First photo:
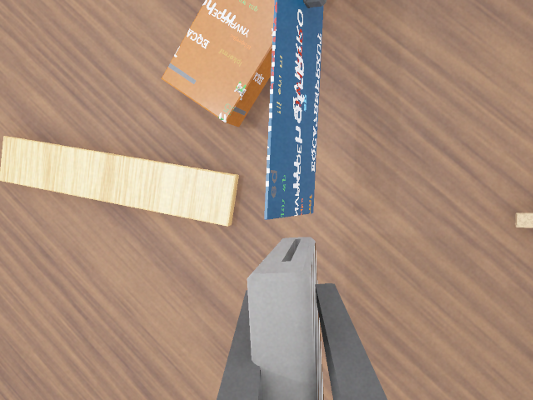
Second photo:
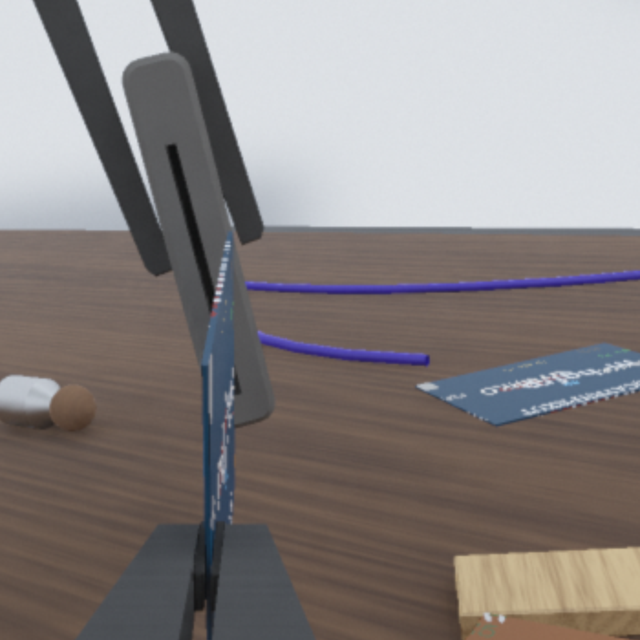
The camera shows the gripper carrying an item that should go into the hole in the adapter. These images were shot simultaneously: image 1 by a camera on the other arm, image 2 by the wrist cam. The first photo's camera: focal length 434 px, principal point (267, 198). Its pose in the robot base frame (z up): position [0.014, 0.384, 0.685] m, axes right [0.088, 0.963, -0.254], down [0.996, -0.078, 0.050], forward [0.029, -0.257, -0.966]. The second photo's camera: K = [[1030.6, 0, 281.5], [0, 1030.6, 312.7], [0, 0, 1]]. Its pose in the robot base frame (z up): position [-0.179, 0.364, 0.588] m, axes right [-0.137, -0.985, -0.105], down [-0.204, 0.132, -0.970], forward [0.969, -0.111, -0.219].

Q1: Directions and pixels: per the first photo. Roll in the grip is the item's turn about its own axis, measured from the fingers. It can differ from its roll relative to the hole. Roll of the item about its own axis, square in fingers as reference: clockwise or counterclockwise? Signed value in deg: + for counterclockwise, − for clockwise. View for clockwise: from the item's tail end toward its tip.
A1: 0
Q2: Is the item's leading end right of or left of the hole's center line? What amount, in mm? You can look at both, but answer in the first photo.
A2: Right, 0.4 mm
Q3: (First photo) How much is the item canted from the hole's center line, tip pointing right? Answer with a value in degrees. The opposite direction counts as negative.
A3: -6
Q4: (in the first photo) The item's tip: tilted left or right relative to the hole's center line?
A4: Left
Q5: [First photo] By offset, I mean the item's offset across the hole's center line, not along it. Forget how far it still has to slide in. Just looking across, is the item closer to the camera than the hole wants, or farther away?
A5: farther away
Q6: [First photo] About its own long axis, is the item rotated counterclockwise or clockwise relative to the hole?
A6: Clockwise
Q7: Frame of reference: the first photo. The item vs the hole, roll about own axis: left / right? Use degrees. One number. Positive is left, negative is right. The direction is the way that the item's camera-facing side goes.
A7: 14
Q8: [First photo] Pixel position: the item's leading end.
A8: (292, 216)
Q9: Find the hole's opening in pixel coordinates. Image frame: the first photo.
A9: (293, 247)
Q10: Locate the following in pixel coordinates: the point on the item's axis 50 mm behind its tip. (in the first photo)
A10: (299, 75)
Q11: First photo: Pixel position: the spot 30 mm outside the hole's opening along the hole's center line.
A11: (288, 153)
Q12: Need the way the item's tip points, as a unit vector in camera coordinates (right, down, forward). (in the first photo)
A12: [-0.05, 1.00, 0.02]
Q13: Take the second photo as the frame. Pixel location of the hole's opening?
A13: (204, 274)
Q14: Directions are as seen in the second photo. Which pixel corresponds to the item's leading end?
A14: (231, 361)
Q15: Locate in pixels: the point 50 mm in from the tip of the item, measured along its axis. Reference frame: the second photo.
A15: (221, 457)
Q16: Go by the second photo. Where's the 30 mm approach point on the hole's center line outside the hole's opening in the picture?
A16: (211, 307)
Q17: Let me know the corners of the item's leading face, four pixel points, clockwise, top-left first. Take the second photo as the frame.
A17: (228, 238), (232, 238), (235, 476), (230, 476)
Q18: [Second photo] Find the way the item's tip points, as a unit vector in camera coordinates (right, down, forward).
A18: [-0.01, -0.26, 0.97]
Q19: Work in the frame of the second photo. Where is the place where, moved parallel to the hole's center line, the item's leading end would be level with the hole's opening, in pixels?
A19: (228, 348)
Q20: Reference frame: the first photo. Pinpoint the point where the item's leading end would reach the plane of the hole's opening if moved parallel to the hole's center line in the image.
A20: (294, 242)
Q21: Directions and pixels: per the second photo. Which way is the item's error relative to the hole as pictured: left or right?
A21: Right
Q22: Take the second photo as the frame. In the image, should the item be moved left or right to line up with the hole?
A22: Left
